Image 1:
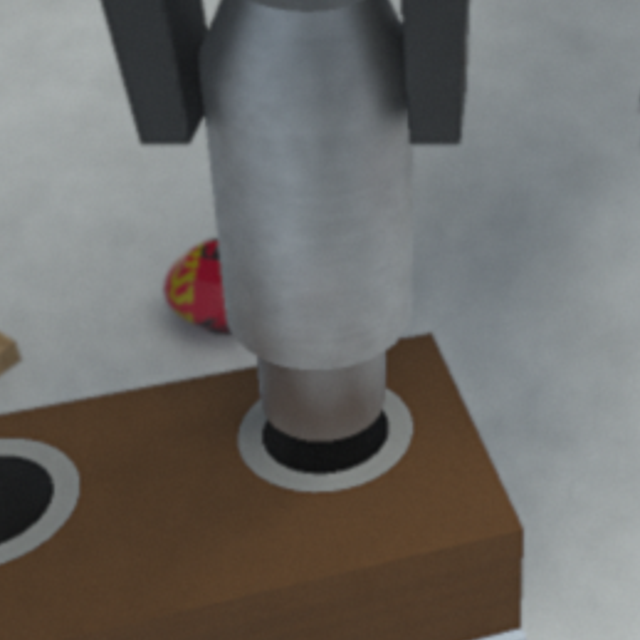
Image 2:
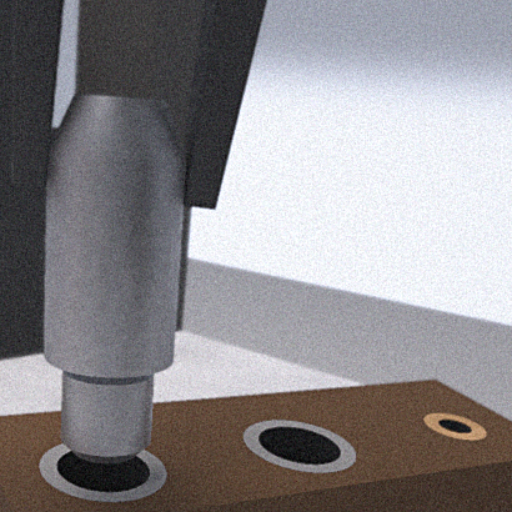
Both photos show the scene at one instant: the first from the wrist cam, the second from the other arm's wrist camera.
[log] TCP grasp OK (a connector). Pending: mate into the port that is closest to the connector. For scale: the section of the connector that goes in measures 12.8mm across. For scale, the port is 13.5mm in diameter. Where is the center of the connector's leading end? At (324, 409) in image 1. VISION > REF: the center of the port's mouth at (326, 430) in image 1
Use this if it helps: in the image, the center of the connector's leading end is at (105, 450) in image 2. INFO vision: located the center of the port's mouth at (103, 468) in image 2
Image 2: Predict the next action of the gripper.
Tilt the connector's rear end 3° right and 4° to the near side, pivoting on its tip. Then guide it straight in.
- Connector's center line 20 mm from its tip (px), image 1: (317, 259)
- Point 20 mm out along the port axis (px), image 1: (310, 276)
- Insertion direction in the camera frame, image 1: [-0.03, 0.79, 0.61]
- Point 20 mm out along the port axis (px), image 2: (117, 338)
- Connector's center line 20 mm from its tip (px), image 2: (110, 315)
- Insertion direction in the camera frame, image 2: [-0.12, 0.93, 0.34]
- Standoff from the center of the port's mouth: 3.0 mm
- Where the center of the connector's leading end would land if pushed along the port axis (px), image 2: (103, 468)
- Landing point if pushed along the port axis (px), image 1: (326, 430)
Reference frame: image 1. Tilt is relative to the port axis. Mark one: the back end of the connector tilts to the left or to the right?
right
